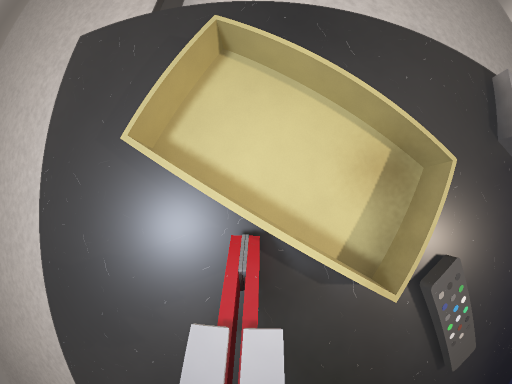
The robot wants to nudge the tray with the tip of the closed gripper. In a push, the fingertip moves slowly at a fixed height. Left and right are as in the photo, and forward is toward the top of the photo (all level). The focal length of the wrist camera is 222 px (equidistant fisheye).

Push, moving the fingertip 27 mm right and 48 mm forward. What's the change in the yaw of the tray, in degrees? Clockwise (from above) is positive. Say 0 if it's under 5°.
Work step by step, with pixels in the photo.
The push goes from (246, 245) to (286, 172).
In the photo, it goes mostly up.
The center of mass is at (302, 150).
The push's line passes through the center of mass.
Pushing up, through the center of mass, slides it with almost no turn.
Answer: 0
